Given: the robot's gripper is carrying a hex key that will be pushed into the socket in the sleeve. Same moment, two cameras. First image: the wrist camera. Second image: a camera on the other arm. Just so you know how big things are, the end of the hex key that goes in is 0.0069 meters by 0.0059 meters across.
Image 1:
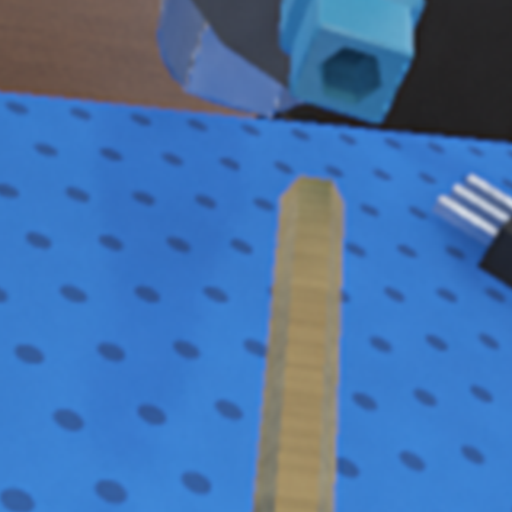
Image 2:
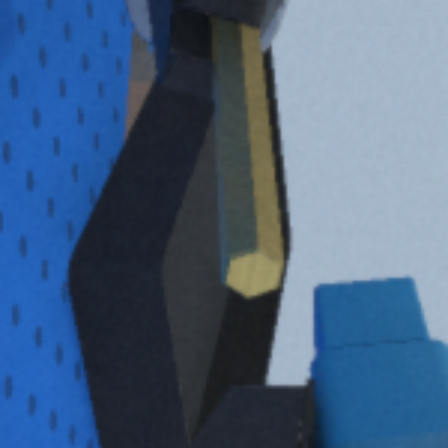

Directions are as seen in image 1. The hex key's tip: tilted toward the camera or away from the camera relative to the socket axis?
Away

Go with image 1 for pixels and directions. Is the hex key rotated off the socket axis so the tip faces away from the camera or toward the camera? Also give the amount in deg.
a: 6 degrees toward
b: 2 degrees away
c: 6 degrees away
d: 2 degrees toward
b

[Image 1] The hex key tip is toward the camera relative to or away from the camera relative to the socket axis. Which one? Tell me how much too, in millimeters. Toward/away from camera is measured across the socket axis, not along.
Away, 9.5 mm

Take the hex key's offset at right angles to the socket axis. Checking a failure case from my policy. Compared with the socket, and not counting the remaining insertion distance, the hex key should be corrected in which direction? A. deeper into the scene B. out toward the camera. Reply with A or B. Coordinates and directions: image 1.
B

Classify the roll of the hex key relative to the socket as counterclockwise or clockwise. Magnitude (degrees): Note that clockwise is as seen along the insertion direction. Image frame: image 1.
Counterclockwise, 12 degrees

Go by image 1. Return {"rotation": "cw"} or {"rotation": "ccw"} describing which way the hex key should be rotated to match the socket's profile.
{"rotation": "cw"}
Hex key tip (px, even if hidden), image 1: (312, 198)
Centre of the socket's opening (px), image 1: (349, 76)
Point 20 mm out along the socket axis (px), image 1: (348, 190)
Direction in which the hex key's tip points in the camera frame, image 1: [0.08, -0.66, 0.75]
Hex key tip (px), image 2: (252, 274)
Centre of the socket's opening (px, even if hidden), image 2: (363, 320)
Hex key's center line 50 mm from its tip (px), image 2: (236, 47)
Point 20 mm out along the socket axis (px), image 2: (337, 201)
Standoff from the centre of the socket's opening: 9.0 mm
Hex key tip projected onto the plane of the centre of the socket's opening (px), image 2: (259, 332)
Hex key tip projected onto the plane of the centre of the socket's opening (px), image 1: (314, 148)
